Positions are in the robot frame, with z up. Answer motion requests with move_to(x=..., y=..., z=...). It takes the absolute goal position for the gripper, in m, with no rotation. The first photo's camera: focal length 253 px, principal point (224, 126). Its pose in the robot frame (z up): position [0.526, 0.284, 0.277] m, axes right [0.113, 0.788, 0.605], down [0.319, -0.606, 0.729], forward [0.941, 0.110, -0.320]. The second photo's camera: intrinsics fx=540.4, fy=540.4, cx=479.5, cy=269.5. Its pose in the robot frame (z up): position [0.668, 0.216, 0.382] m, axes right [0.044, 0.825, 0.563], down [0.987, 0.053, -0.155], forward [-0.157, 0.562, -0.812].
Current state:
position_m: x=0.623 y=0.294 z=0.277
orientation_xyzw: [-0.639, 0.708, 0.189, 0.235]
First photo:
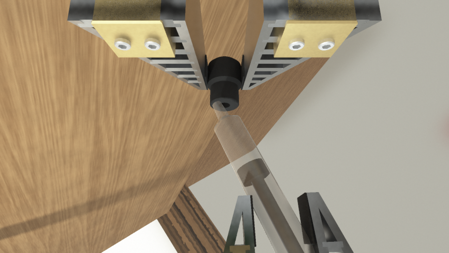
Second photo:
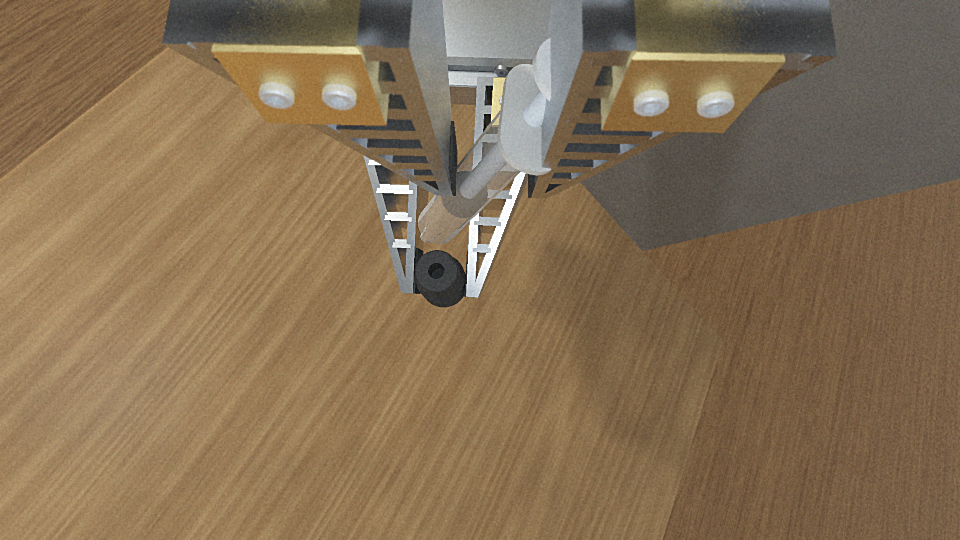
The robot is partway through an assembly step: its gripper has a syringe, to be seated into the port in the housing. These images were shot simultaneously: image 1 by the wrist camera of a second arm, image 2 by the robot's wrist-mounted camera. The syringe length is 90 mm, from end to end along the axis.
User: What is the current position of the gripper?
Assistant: x=0.623 y=0.294 z=0.277
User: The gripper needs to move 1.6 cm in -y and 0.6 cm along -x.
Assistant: move_to(x=0.617, y=0.278, z=0.277)
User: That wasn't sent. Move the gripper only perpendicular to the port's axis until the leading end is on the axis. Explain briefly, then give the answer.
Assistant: Now at x=0.623 y=0.294 z=0.277
Move by x=0.010 y=0.001 z=0.002
x: 0.623 + 0.010 = 0.633
y: 0.294 + 0.001 = 0.295
z: 0.277 + 0.002 = 0.279
=> move_to(x=0.633, y=0.295, z=0.279)
